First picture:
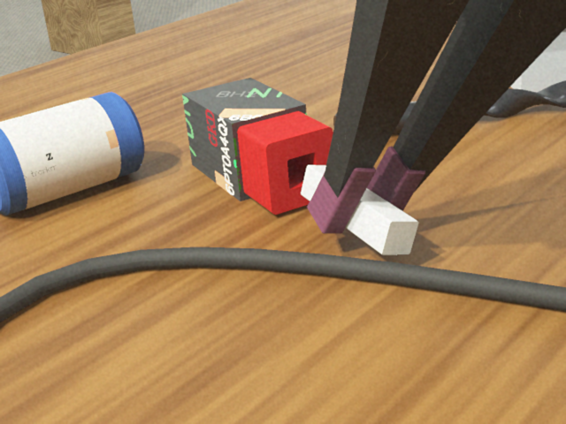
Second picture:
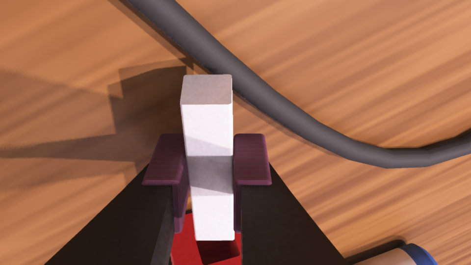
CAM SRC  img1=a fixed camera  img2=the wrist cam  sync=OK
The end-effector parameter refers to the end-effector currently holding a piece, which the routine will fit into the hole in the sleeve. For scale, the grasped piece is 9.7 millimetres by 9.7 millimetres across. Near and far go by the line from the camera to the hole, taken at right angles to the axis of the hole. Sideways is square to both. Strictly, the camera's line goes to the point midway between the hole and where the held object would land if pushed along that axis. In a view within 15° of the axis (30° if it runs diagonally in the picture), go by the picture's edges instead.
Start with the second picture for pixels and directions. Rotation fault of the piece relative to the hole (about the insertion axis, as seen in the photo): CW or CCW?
CW

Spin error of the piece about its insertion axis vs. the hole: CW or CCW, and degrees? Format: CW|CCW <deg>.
CW 17

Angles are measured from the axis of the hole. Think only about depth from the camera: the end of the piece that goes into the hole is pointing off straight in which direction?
Toward the camera
